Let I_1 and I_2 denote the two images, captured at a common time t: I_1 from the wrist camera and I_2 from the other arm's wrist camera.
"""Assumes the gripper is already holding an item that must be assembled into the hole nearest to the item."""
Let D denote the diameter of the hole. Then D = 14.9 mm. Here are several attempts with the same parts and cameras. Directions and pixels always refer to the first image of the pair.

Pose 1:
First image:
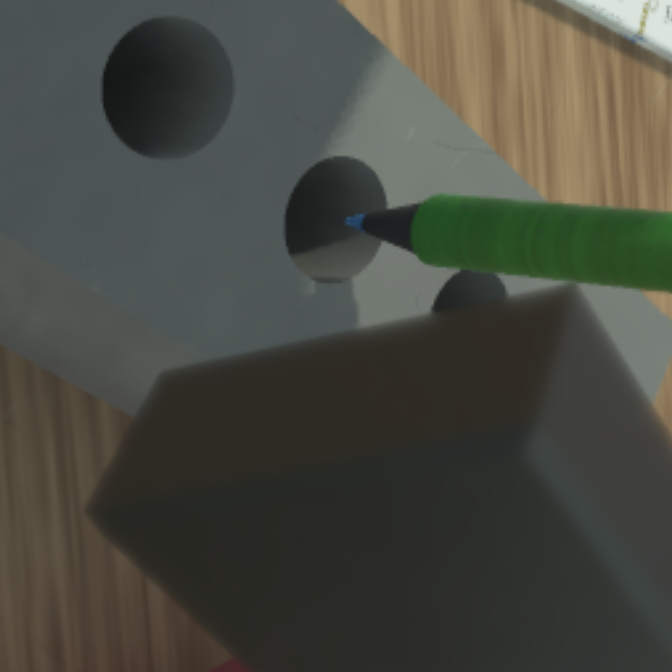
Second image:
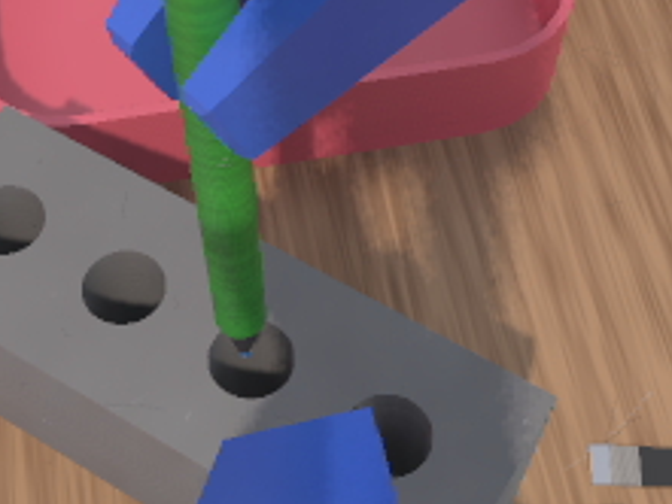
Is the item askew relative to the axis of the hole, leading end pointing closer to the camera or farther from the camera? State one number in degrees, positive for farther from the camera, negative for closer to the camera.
-0.3
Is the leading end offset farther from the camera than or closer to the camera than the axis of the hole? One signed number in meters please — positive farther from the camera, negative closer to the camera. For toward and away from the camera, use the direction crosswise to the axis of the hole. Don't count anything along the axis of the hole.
+0.001
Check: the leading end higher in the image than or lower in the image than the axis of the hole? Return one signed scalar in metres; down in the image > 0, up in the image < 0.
0.000
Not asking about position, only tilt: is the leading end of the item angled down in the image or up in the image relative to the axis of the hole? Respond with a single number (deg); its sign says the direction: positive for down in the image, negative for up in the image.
-0.3
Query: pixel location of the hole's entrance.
(338, 219)

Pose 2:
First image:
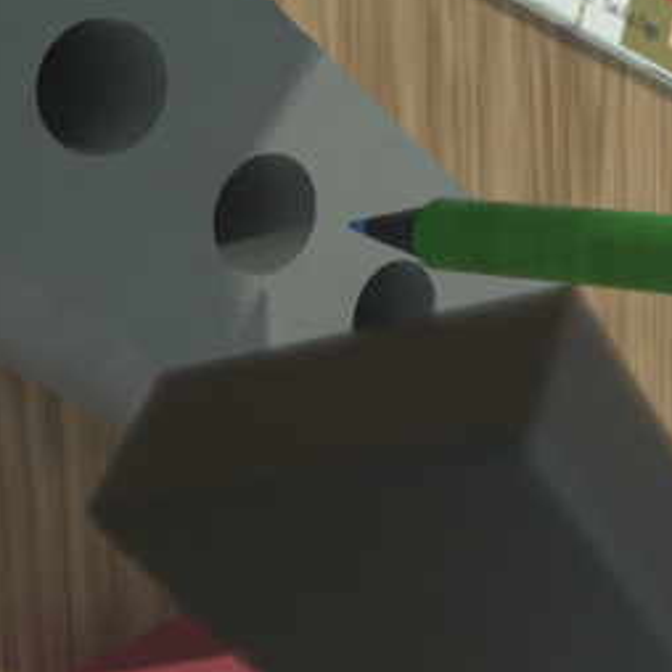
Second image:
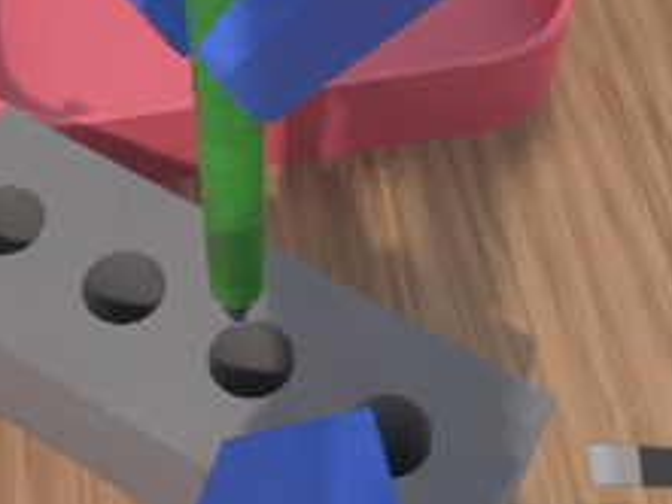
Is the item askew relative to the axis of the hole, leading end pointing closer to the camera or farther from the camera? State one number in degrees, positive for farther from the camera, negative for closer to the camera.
+2.6
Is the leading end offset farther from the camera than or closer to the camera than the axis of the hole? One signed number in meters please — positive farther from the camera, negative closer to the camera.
+0.002
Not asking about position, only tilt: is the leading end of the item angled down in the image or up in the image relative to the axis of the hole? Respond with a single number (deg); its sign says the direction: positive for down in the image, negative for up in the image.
+2.0
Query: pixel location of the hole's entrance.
(266, 214)

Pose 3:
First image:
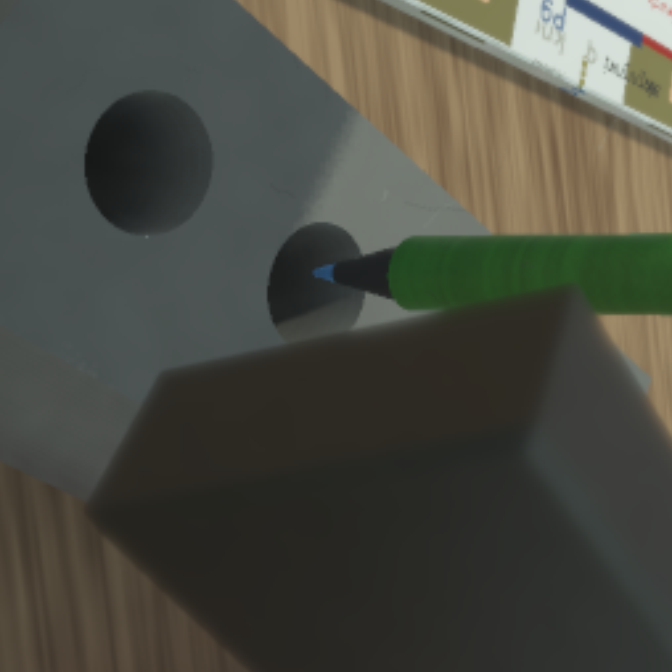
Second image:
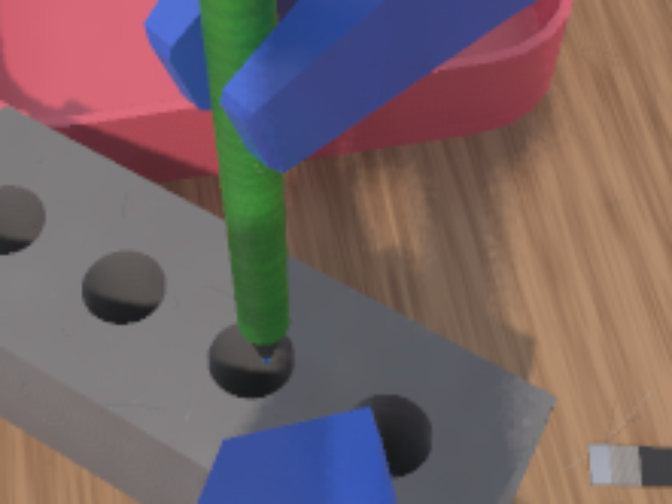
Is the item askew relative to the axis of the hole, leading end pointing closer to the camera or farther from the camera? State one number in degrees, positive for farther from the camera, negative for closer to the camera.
0.0
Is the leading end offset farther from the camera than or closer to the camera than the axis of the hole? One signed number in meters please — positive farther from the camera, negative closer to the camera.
-0.003
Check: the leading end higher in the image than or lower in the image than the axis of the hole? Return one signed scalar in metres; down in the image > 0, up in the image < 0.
-0.002
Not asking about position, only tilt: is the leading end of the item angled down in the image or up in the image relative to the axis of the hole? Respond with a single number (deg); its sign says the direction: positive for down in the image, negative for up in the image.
0.0
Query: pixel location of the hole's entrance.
(319, 286)

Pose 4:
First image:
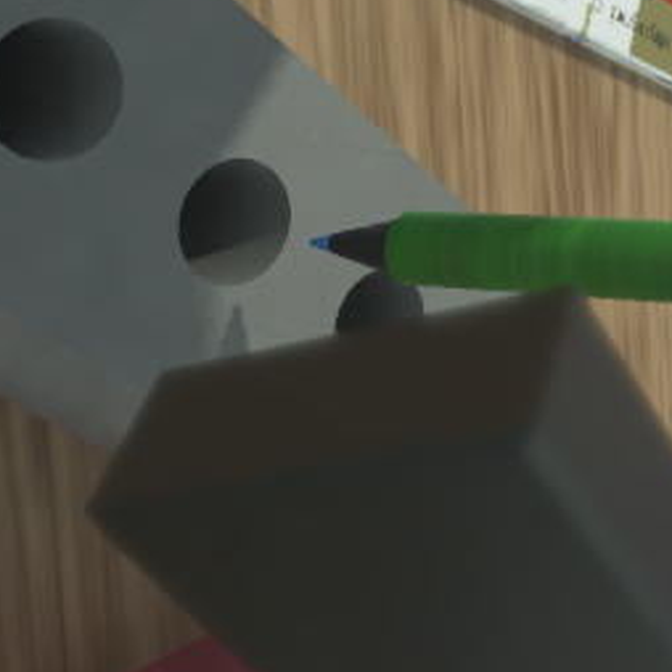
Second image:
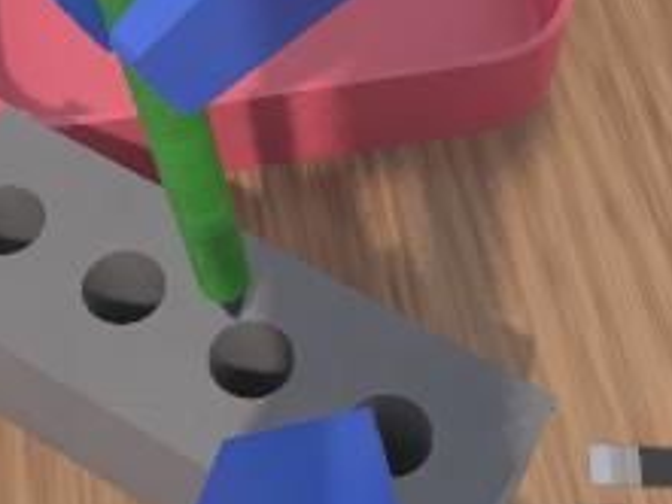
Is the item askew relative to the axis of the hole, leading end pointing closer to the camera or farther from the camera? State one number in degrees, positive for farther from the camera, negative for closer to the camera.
-4.4
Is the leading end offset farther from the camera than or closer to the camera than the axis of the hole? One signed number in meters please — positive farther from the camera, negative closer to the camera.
+0.002
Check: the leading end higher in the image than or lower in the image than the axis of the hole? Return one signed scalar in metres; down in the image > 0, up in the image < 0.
+0.001
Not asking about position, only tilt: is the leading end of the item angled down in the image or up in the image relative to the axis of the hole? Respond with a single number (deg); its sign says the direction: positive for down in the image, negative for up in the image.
+1.9
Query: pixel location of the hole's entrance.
(236, 221)

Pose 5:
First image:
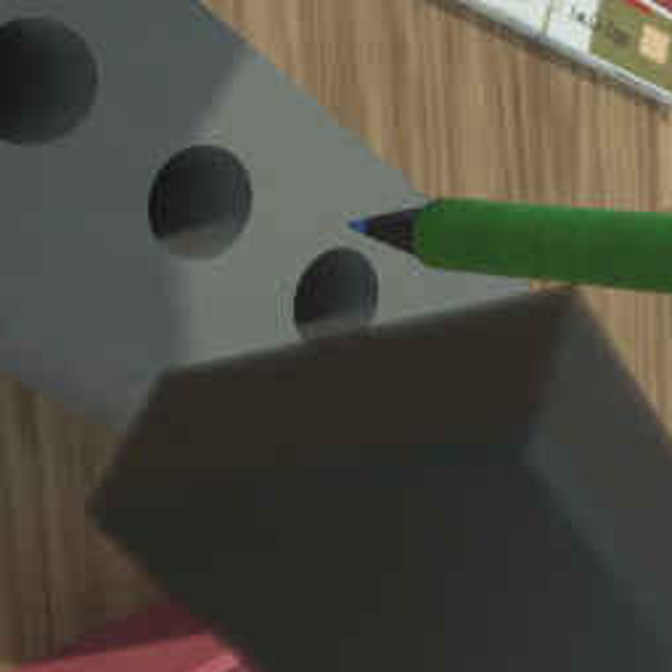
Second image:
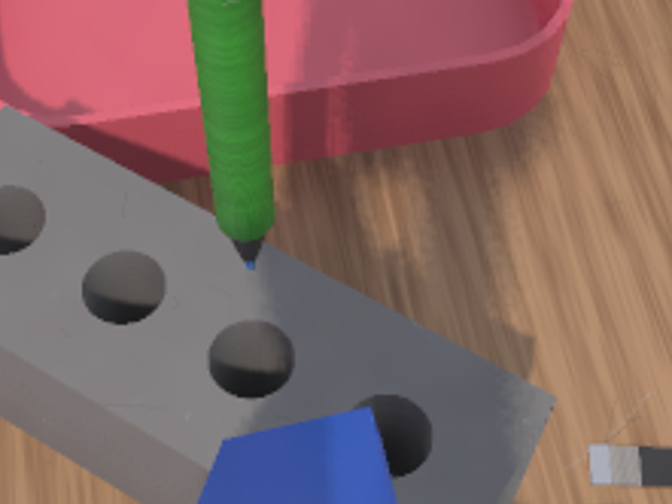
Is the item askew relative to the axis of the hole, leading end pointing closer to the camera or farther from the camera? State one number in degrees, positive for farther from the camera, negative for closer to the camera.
0.0
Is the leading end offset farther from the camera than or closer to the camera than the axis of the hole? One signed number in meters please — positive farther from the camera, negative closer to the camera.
-0.001
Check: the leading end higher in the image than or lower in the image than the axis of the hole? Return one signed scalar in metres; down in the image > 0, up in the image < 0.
+0.001
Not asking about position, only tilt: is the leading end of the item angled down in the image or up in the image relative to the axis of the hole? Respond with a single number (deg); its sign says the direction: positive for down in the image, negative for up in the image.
0.0
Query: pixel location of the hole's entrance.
(202, 202)

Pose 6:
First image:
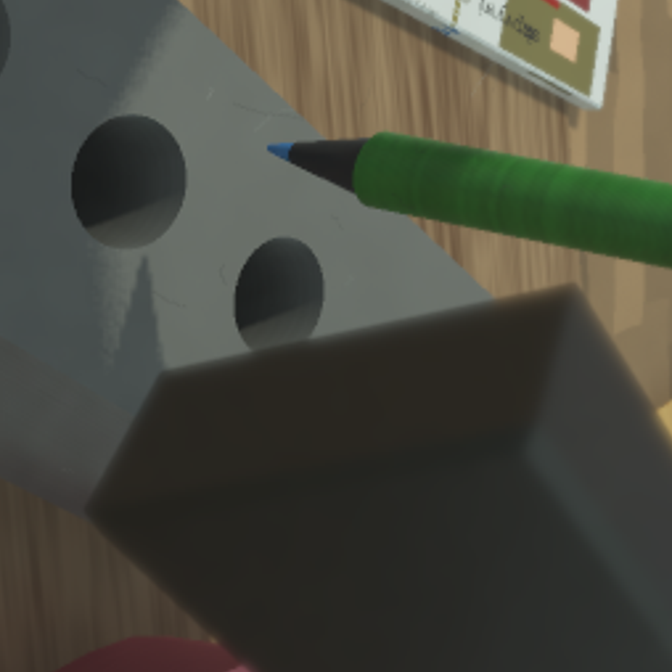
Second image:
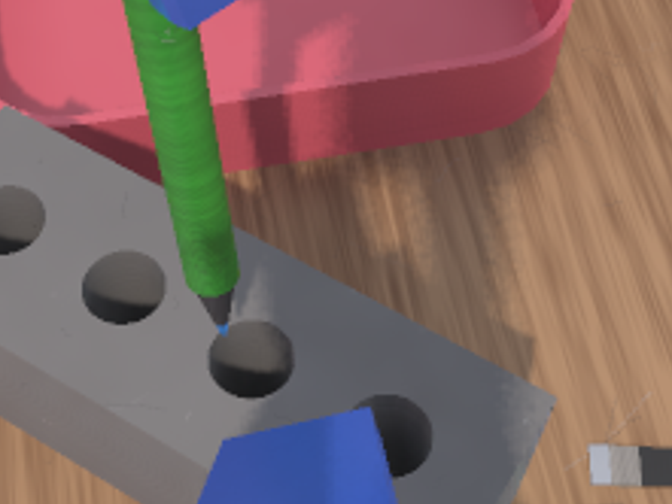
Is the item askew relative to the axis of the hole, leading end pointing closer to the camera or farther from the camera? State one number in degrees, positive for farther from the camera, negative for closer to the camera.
-3.0
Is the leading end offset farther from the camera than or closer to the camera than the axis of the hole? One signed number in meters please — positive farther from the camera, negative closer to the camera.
+0.004
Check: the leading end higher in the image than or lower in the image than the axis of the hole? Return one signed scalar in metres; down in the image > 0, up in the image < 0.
-0.003
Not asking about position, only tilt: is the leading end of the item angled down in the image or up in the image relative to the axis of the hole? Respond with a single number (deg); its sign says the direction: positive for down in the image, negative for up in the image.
-10.2
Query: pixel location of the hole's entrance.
(131, 181)
